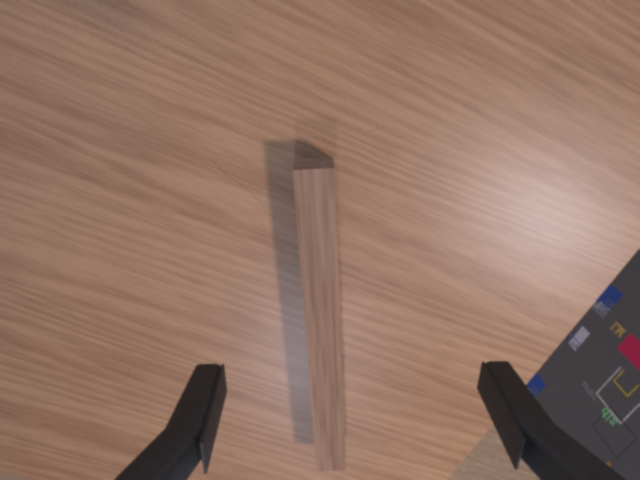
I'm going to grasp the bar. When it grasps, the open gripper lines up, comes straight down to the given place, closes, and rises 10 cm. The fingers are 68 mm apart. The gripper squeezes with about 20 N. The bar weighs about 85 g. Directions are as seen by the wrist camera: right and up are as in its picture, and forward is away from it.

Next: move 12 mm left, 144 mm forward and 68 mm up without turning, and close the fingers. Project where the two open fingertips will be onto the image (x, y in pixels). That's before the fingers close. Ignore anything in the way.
(257, 186) and (371, 186)

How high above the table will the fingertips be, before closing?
13 mm

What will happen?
It's held firmly, and lifts cleanly.
